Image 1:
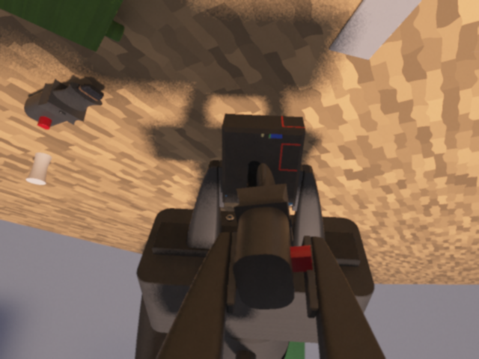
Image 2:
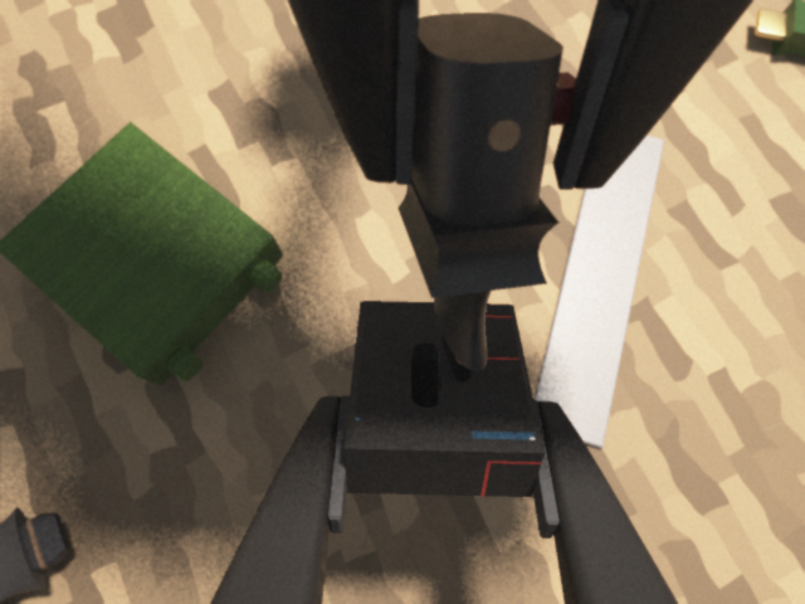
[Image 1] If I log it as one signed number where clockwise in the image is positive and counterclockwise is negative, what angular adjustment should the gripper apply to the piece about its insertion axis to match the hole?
12°
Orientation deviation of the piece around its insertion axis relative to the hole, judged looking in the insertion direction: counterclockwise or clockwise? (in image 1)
counterclockwise
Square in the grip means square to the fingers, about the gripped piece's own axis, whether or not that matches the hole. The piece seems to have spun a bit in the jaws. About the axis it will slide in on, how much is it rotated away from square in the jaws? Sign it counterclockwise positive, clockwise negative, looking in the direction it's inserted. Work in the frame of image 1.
12°
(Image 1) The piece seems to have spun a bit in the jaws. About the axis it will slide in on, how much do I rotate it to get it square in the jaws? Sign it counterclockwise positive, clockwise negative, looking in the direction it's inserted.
-12°
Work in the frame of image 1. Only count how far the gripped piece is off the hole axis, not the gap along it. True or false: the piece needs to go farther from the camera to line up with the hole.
True
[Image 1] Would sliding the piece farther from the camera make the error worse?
No
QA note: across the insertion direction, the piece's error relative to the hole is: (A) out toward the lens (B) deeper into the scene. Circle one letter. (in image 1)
A
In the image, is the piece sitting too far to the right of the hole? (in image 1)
Yes
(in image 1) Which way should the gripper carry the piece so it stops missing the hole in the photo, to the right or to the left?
It should carry it to the left.
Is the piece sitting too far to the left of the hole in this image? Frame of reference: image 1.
No
